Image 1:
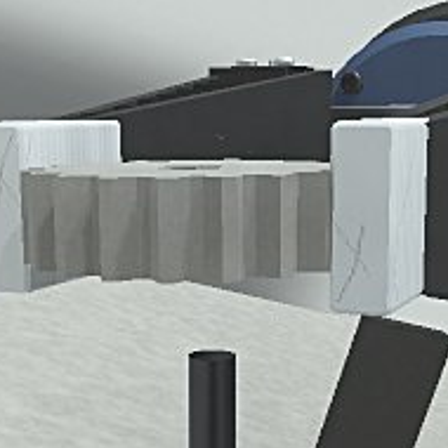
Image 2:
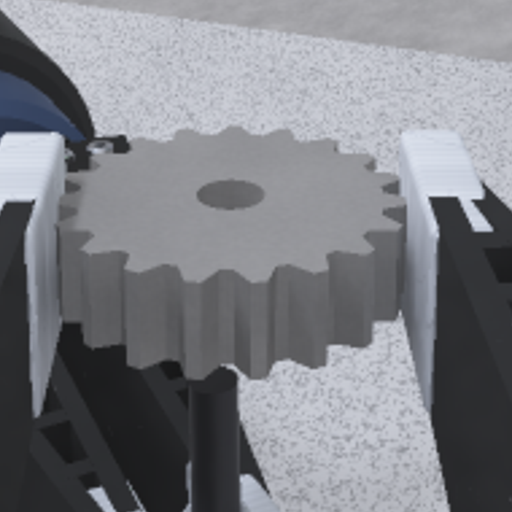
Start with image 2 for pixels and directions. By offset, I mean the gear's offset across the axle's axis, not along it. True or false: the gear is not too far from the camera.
False

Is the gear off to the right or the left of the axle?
It's off to the right.

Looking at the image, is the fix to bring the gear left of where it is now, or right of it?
The fix is to bring it left.
